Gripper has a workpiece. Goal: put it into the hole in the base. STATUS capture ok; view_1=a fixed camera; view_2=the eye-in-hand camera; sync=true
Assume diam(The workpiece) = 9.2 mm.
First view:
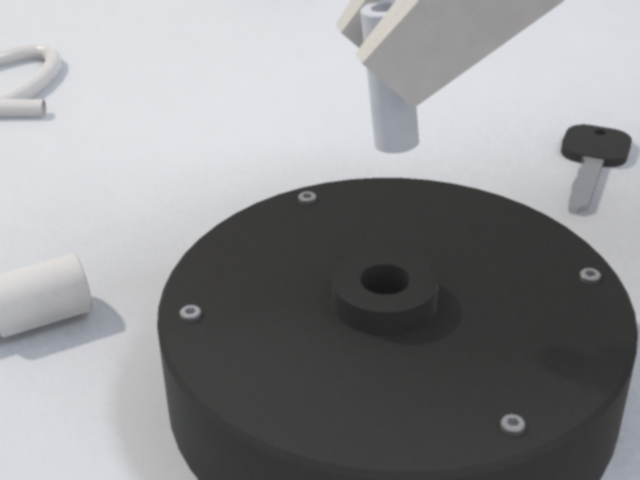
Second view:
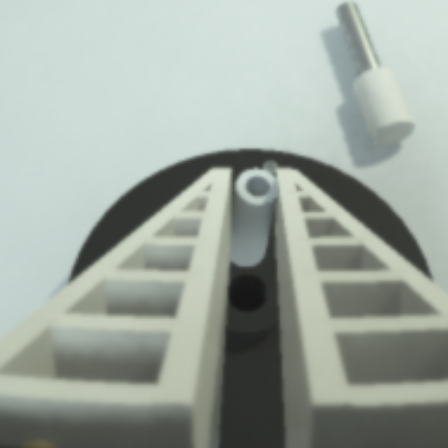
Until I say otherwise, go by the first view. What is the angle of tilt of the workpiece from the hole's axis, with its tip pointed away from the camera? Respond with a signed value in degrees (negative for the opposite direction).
-2.6

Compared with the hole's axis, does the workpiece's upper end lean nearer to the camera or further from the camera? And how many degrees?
Further, 2.6°

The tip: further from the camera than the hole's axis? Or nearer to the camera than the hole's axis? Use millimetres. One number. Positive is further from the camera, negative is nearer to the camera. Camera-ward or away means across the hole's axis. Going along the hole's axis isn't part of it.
0

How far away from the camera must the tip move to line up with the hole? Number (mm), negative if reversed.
0

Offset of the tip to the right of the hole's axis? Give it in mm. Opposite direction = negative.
2

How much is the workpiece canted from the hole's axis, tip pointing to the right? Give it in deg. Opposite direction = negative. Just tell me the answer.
6.5
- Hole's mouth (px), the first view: [385, 279]
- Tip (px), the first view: [396, 143]
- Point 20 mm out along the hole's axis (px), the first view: [387, 203]
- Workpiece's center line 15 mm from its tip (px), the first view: [390, 74]
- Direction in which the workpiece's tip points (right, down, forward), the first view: [0.12, 0.85, 0.52]
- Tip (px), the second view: [245, 249]
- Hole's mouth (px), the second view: [247, 292]
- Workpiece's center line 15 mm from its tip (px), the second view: [251, 218]
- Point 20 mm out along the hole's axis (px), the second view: [248, 267]
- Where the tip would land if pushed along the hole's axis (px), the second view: [244, 297]
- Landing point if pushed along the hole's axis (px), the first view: [392, 280]

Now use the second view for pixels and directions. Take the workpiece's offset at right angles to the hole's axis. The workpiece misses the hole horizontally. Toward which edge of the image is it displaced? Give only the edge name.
left

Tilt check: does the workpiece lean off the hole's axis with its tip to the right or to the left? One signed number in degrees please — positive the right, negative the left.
-4.4

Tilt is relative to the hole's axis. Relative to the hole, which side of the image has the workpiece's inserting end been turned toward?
Left
